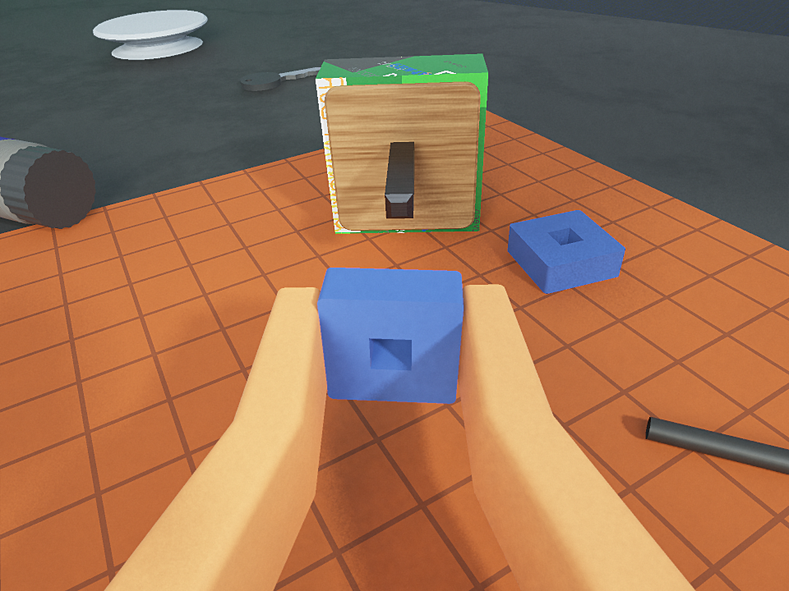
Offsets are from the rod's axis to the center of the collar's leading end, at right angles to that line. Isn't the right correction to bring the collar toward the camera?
Yes
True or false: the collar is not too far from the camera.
False
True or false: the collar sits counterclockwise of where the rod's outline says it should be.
False.
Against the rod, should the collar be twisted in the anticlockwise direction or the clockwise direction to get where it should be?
anticlockwise
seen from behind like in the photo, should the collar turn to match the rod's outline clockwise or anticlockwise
anticlockwise
